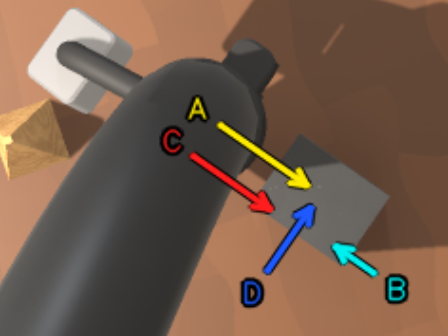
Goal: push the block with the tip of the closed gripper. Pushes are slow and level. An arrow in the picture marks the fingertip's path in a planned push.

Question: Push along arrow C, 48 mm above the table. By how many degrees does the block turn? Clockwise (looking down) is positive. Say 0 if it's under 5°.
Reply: -11
